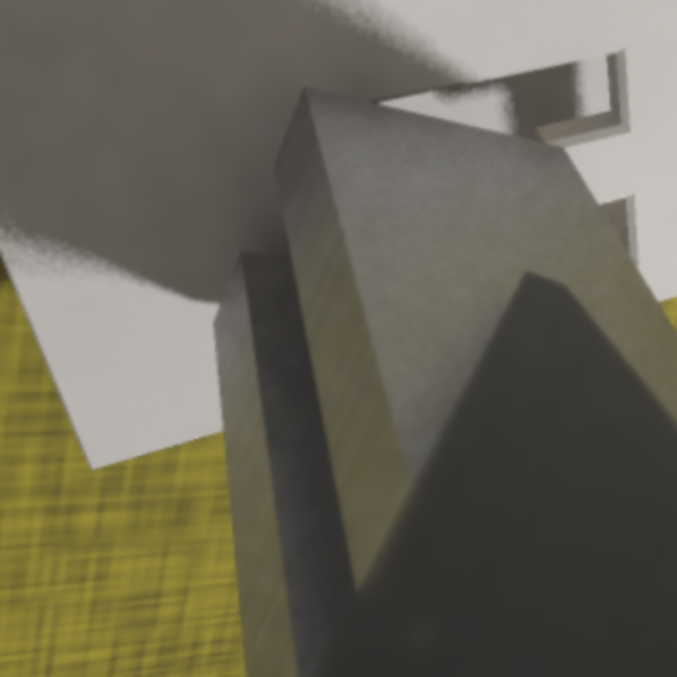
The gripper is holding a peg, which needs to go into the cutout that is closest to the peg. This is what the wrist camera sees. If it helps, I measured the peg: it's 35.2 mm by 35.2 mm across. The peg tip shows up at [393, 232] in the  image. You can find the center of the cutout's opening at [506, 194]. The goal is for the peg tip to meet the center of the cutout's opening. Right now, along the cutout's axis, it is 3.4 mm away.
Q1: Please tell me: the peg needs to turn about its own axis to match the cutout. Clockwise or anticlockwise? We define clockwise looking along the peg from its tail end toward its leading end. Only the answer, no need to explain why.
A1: anticlockwise
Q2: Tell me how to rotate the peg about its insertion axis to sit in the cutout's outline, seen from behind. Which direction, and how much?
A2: Counterclockwise, 29 degrees
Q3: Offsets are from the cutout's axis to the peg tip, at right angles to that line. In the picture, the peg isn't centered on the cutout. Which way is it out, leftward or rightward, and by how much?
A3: Leftward, 16 mm
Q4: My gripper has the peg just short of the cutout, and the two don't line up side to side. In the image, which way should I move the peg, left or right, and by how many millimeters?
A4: Right, 16 mm
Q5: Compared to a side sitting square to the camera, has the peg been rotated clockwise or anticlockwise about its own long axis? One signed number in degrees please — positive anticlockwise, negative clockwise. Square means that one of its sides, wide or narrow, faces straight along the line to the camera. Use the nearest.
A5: -35
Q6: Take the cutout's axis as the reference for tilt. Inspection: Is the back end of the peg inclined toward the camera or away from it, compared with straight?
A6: The back end is inclined 2° away from the camera.
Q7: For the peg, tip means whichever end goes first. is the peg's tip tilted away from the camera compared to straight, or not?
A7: no
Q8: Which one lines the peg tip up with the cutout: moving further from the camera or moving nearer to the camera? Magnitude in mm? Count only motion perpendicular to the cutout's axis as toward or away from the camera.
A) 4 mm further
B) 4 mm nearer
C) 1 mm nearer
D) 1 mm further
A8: A
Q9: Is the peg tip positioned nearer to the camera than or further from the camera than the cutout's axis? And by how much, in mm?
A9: nearer, 4 mm
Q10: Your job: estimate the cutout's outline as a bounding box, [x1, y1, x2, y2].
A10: [358, 61, 629, 321]
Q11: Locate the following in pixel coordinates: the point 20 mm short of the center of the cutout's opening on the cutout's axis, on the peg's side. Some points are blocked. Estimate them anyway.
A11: [548, 275]
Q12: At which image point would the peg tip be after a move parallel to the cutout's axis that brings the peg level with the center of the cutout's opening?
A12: [389, 218]
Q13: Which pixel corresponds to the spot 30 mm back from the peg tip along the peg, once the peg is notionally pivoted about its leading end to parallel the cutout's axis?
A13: [443, 377]
